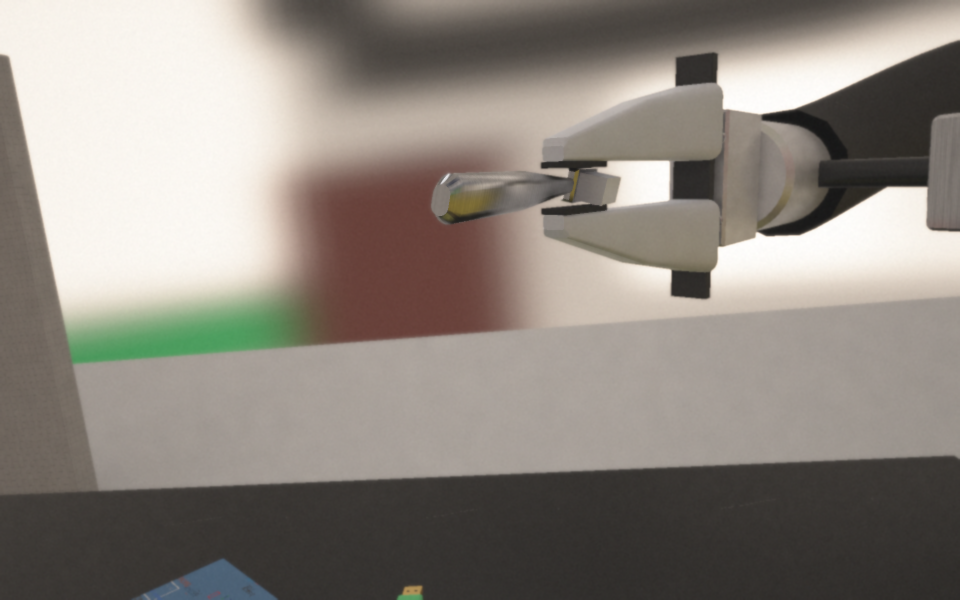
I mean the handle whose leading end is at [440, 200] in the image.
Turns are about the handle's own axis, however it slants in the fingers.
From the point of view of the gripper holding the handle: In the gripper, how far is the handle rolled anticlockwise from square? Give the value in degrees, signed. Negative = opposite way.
13
